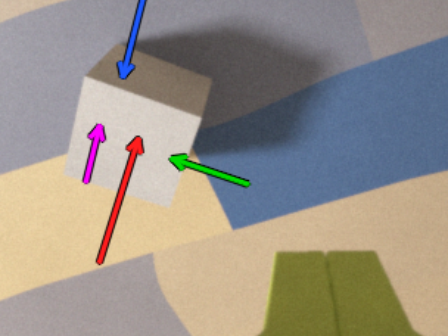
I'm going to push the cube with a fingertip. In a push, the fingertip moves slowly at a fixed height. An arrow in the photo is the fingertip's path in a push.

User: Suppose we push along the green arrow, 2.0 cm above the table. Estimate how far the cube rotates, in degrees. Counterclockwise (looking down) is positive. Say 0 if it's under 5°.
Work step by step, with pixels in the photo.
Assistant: The push goes from [247, 184] to [172, 158].
In the photo, it goes mostly left.
The center of mass is at [142, 123]. Projected to the push's height, it's at [140, 127].
The push's line passes below the center of mass.
Pushing left, below the center of mass, turns it clockwise.
Answer: -14
